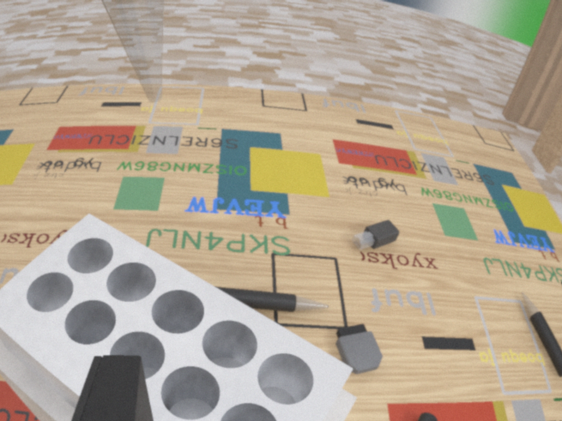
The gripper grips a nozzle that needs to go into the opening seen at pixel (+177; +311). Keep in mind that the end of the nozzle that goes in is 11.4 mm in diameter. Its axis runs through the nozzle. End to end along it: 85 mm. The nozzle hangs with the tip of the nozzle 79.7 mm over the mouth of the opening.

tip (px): [155, 99]
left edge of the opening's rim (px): [151, 312]
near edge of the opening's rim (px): [179, 333]
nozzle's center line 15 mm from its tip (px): [137, 16]
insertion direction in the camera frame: [-0.06, 0.57, 0.82]
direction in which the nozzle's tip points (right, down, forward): [0.09, 0.56, 0.82]
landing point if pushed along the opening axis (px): [171, 343]
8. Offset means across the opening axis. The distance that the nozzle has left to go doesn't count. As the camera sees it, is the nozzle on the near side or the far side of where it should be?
the near side
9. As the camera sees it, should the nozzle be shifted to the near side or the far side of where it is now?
the far side
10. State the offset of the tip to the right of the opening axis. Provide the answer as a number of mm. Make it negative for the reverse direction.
-2.6
